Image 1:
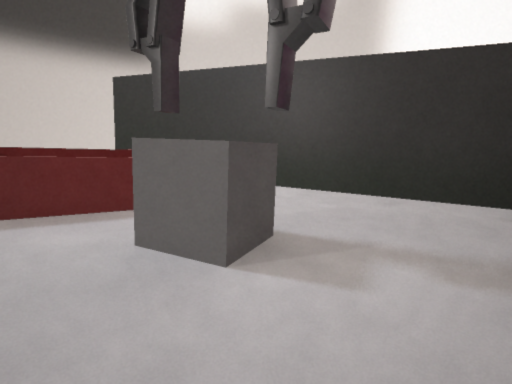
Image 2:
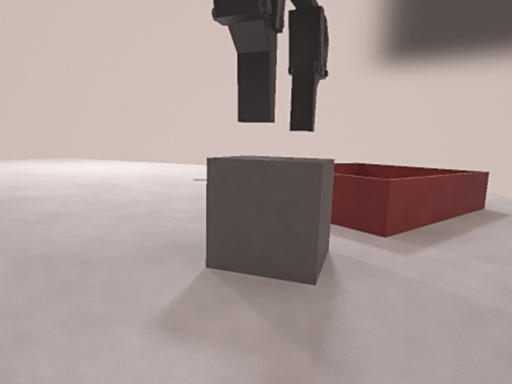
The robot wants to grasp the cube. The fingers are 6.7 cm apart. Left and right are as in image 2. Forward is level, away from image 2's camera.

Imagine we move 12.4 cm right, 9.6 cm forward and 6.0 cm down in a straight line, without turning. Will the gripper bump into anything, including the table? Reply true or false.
true
